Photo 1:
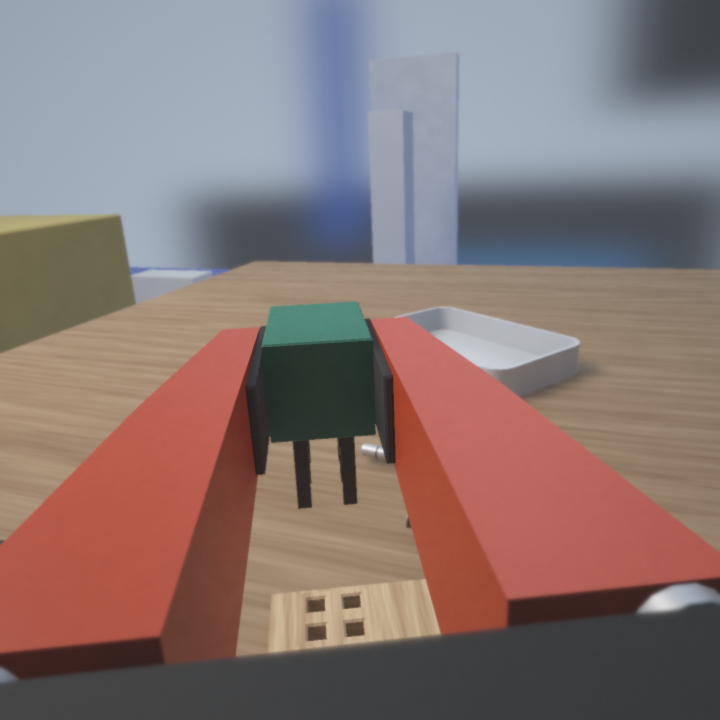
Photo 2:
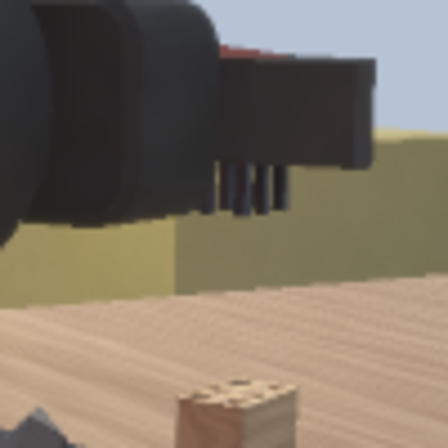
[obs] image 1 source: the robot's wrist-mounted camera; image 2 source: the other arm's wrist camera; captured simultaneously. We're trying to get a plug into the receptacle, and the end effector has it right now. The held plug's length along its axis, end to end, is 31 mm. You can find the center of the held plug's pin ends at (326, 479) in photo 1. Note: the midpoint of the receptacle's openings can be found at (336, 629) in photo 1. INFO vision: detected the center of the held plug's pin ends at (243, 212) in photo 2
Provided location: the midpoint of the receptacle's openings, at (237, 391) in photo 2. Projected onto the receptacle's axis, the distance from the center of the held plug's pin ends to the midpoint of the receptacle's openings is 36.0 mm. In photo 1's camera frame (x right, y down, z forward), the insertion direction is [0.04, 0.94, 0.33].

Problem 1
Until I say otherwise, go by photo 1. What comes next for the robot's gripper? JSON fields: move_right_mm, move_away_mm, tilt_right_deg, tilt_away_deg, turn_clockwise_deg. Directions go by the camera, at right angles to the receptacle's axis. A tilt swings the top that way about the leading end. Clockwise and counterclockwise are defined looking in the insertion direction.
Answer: {"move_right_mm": -0.1, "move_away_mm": 0.0, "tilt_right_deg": 0, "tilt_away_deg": 0, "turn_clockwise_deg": 0}

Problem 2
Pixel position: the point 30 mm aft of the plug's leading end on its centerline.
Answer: (316, 327)

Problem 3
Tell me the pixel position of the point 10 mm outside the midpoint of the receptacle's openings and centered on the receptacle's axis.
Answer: (333, 590)

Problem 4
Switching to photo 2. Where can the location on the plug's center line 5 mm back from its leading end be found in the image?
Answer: (244, 187)

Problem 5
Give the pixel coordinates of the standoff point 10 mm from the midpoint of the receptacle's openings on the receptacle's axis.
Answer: (239, 342)

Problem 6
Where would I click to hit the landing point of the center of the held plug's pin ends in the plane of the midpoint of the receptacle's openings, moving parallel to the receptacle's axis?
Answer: (238, 391)

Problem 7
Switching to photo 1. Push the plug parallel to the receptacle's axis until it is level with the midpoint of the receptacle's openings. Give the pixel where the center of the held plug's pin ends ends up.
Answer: (336, 629)

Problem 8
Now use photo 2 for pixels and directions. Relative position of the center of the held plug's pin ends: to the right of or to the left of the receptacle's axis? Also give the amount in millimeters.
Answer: right, 0.1 mm
